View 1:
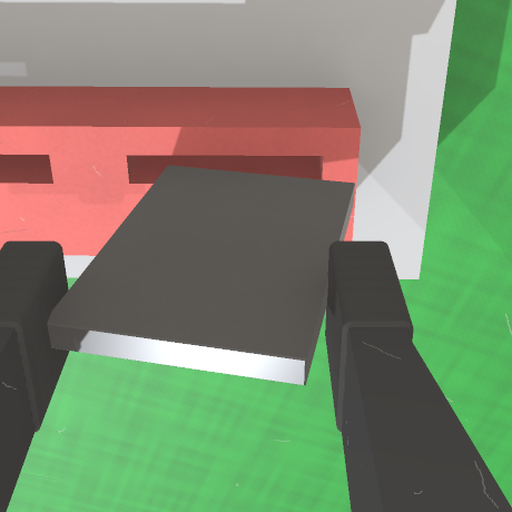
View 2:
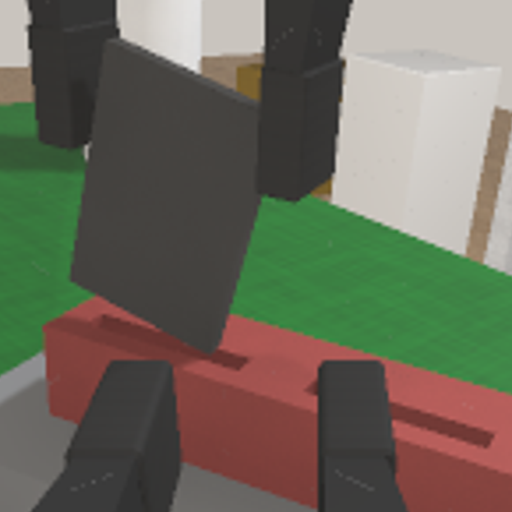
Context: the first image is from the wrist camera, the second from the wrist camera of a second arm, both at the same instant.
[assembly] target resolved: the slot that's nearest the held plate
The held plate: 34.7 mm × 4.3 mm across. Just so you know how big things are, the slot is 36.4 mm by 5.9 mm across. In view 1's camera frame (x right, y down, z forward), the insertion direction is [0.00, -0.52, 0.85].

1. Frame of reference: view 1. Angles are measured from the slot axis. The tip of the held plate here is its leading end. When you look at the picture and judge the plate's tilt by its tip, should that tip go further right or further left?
The tip should go further left.
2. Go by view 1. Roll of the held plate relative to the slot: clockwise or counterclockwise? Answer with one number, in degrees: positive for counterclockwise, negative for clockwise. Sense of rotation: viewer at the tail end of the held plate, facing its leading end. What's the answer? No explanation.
0.3
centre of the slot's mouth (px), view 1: (225, 170)
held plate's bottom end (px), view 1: (259, 183)
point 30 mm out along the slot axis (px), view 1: (216, 253)
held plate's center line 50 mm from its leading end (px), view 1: (172, 351)
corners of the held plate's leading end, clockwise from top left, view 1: (168, 164), (355, 182), (353, 203), (170, 185)
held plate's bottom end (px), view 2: (143, 314)
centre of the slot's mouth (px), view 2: (167, 341)
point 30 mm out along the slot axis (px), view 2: (168, 200)
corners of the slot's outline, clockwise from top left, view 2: (85, 323), (102, 313), (252, 359), (238, 371)
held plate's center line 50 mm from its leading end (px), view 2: (194, 78)
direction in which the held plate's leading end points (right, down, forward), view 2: [-0.30, 0.78, 0.55]
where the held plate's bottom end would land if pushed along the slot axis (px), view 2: (143, 331)
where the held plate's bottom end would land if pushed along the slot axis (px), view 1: (259, 174)
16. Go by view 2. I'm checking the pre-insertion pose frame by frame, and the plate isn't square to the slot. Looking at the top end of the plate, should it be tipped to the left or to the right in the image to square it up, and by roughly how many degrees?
To the left, about 10.4°
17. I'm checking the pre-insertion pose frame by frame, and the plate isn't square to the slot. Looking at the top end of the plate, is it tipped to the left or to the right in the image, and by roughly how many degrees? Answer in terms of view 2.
To the right, about 10.4°
